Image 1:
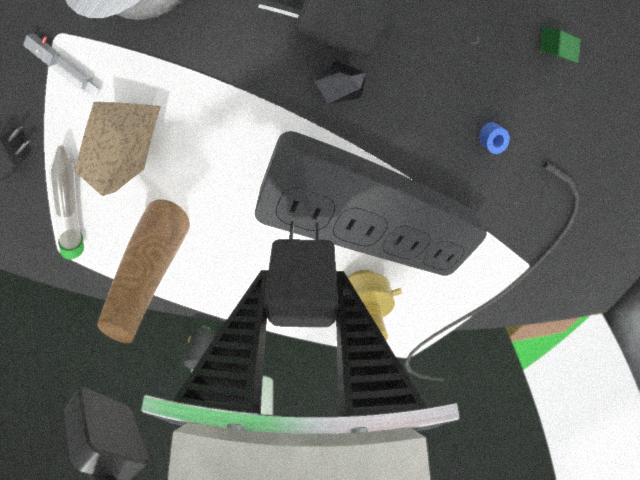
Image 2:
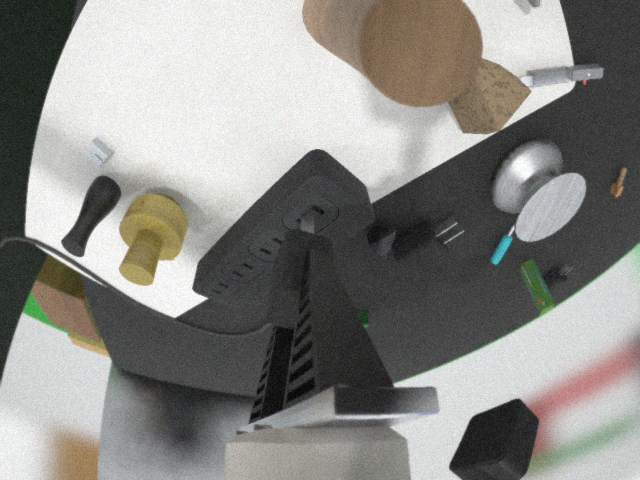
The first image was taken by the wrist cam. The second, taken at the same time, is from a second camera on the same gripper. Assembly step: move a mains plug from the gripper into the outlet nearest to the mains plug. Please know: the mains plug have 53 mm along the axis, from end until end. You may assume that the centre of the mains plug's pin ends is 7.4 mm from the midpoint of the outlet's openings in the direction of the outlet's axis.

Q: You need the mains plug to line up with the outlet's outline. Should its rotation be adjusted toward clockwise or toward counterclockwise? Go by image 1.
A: It should be adjusted toward clockwise.
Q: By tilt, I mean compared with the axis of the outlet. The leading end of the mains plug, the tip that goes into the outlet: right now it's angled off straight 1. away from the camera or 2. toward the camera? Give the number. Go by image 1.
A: 2
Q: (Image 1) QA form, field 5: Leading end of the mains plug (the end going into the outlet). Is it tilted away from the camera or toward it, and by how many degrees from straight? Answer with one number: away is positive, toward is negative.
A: -4°
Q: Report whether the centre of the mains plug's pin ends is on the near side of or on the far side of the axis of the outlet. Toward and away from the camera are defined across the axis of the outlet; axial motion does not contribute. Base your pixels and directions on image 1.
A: far side
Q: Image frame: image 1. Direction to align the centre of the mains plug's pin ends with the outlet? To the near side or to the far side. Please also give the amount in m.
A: 0.004 m to the near side
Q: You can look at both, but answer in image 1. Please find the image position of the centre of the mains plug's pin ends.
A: x=304, y=225
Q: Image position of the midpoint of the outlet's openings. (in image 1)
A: x=305, y=210
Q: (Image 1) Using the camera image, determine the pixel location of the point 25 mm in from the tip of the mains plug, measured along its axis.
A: x=302, y=263
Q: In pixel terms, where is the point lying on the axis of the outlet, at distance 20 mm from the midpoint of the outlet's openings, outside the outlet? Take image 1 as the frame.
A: x=305, y=235
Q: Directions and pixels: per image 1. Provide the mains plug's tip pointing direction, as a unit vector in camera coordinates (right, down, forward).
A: [-0.01, -0.72, 0.70]
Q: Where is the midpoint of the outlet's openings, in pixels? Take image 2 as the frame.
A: x=310, y=216
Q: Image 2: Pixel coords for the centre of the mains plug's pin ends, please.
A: x=302, y=224
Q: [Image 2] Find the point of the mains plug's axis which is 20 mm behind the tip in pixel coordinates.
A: x=301, y=253
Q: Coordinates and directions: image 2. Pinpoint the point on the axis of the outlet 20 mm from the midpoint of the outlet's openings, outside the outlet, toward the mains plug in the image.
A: x=311, y=245
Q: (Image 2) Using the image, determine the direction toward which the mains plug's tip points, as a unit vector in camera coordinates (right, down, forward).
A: [-0.01, -0.72, 0.70]
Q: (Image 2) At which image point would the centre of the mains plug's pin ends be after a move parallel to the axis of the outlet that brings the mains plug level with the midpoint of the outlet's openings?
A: x=302, y=214
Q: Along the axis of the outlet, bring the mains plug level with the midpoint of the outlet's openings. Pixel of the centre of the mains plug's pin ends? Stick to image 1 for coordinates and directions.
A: x=304, y=217
